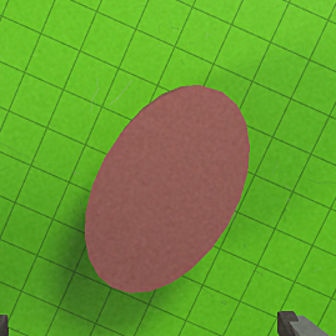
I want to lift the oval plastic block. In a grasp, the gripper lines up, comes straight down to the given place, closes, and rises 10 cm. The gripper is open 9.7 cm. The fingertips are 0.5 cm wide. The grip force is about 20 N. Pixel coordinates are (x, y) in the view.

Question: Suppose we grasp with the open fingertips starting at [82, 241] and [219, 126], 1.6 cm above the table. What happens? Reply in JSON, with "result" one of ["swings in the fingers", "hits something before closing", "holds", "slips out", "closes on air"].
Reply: {"result": "hits something before closing"}
